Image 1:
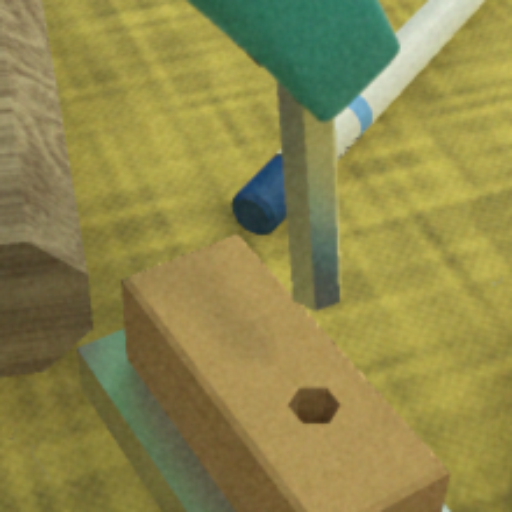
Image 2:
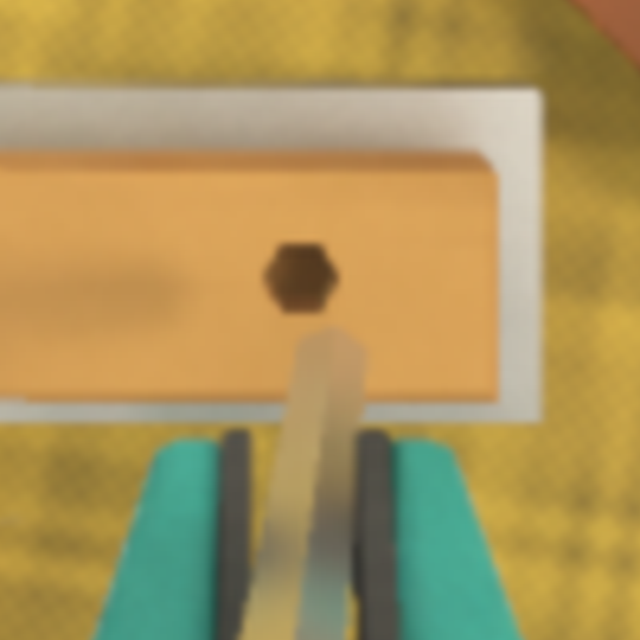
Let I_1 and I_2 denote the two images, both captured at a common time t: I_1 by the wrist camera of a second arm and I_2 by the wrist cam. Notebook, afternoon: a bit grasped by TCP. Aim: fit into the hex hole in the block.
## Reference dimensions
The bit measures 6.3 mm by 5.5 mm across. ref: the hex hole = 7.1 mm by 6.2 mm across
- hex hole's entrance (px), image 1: (314, 404)
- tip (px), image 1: (317, 294)
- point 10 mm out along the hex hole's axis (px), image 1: (318, 353)
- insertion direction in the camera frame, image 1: [-0.03, 0.75, 0.66]
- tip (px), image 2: (330, 363)
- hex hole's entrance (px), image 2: (300, 278)
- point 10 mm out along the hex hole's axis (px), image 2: (302, 299)
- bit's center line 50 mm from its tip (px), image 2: (295, 622)
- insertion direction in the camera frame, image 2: [-0.02, 0.06, 1.00]
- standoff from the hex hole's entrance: 23.6 mm
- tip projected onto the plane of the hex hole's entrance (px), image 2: (322, 306)
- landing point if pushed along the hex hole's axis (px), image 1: (306, 422)
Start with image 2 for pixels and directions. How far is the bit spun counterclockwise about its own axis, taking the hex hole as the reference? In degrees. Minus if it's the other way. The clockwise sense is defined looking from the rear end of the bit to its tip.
+21
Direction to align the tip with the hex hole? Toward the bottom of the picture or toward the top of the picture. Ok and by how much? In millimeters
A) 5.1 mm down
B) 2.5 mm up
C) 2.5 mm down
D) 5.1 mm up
B
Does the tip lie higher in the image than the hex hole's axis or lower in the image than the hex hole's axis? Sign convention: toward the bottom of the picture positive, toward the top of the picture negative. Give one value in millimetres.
+2.5
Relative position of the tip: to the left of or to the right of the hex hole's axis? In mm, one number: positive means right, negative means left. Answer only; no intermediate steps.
+1.9
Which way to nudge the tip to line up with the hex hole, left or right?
left
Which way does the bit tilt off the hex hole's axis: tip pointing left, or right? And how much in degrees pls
right, 4°
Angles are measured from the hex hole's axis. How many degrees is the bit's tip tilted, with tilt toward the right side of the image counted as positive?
4°
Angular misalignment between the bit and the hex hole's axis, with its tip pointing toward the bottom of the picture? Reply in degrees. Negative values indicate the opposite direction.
-4
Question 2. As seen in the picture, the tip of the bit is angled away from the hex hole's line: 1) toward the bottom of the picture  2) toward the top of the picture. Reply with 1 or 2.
2
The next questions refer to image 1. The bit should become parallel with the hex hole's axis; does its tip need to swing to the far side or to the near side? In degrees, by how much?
0°
